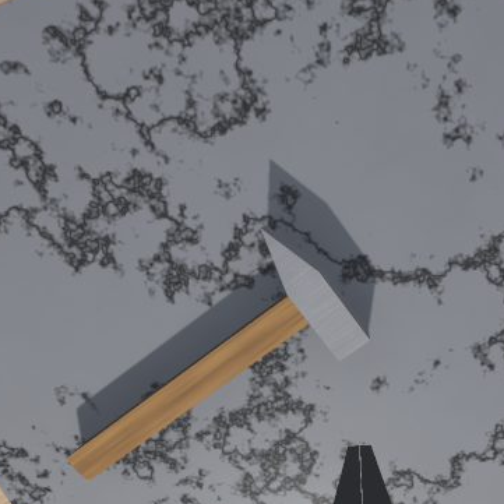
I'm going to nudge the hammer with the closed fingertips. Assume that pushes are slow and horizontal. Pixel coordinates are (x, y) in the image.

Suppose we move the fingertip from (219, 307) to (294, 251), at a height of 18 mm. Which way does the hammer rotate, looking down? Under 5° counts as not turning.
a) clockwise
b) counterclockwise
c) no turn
a
